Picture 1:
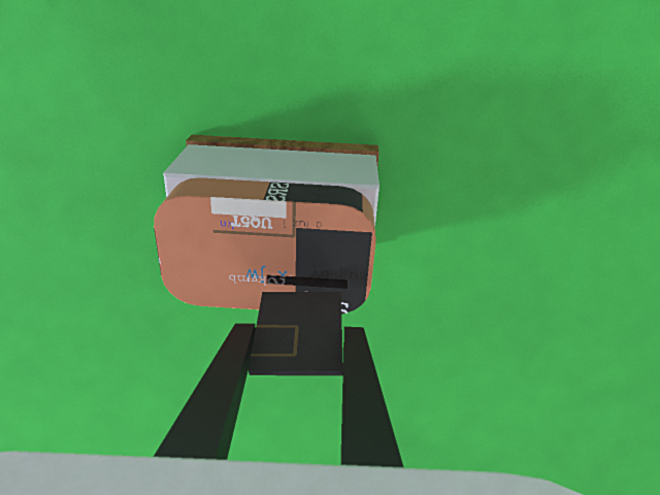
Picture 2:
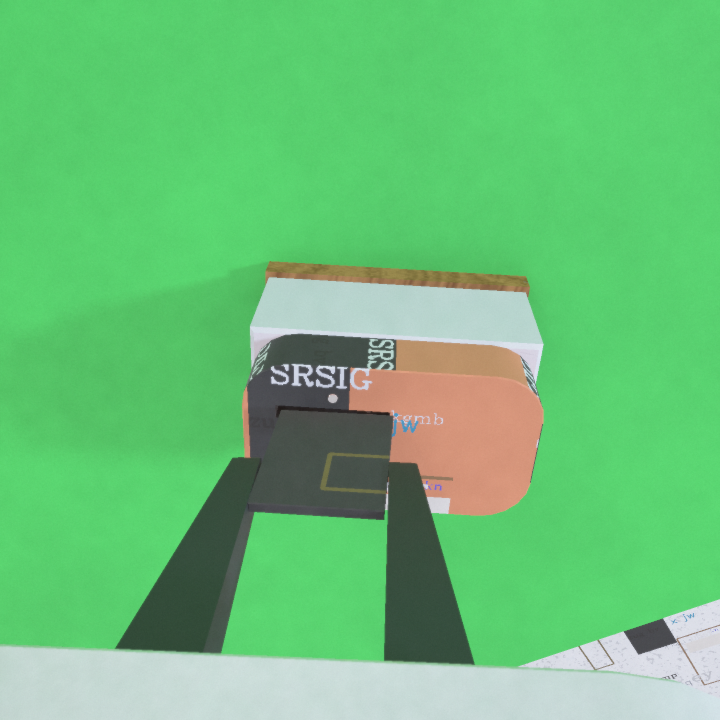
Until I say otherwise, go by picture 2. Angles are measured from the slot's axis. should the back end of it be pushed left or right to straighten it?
right

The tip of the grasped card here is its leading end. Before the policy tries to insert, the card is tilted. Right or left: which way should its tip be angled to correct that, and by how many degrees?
Left, 3 degrees

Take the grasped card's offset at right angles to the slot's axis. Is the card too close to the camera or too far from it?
Too close

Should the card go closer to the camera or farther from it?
Farther

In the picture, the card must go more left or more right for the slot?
More left

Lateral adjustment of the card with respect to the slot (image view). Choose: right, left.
Left

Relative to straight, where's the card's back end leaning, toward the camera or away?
It's leaning toward the camera.

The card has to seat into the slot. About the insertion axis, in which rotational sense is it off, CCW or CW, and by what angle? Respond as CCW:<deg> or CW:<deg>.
CCW:2
